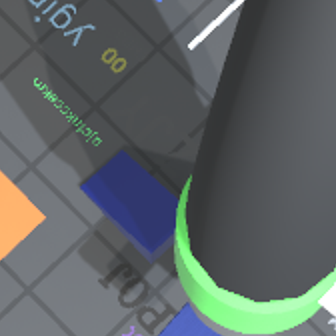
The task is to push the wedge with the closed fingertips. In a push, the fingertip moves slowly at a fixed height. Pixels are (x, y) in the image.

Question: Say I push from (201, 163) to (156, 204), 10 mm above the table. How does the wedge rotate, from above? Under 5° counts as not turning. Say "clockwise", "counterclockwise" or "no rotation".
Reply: no rotation
